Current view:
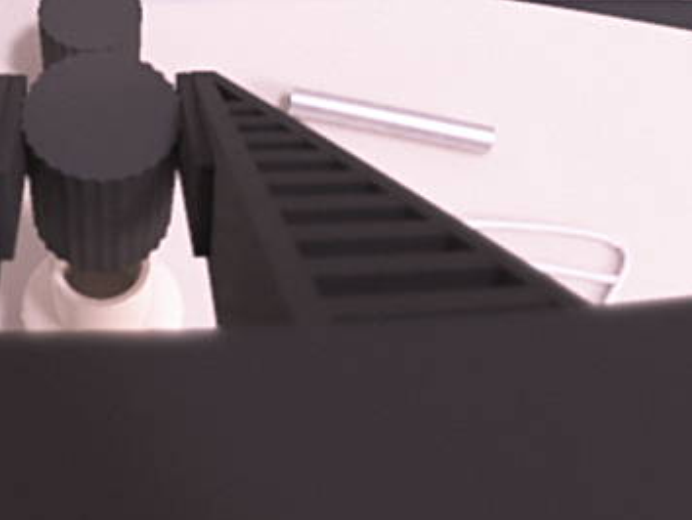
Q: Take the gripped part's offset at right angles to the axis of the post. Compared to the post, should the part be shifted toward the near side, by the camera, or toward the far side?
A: Toward the near side, 5.8 mm.
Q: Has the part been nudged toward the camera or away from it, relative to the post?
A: Away from it
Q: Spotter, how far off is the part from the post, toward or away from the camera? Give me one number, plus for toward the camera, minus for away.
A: -5.8 mm
